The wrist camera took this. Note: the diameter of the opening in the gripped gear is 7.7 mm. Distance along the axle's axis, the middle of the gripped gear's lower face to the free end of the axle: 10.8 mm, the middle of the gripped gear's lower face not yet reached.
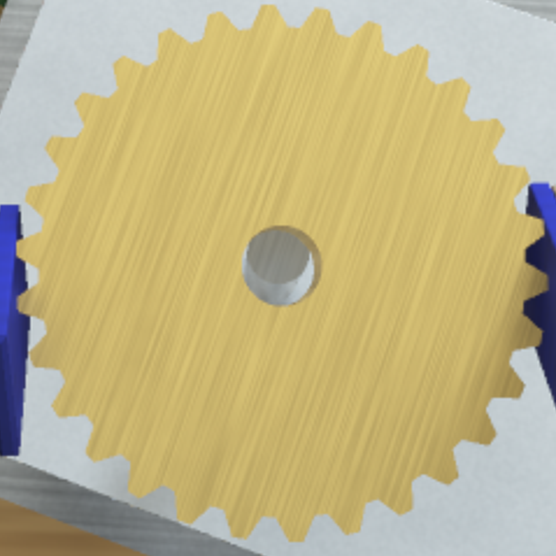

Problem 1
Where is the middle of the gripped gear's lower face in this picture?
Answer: [275, 268]

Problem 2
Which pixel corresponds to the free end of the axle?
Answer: [278, 252]

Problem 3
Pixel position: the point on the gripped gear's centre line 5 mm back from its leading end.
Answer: [279, 266]

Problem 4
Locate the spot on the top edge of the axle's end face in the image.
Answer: [277, 221]

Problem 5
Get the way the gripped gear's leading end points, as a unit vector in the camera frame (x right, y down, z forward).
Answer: [0.00, 0.17, 0.99]

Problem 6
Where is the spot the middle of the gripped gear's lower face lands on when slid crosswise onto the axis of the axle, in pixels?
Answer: [282, 241]

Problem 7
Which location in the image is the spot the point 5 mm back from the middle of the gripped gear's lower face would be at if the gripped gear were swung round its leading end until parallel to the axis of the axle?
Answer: [277, 264]

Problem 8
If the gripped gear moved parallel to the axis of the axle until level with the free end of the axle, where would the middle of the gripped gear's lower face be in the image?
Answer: [272, 277]

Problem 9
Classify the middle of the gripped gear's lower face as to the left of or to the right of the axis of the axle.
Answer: left

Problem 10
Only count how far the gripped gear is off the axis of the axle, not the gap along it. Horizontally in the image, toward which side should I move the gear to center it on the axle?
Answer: The right.

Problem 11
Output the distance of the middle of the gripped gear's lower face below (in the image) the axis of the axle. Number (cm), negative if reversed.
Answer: 0.3

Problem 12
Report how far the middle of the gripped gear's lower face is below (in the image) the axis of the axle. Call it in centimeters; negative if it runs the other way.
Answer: 0.3

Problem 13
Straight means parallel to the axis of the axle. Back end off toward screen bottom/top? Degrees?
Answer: Toward screen bottom, 3.2°

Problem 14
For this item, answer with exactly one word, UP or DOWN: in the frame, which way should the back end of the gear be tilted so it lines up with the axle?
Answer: UP
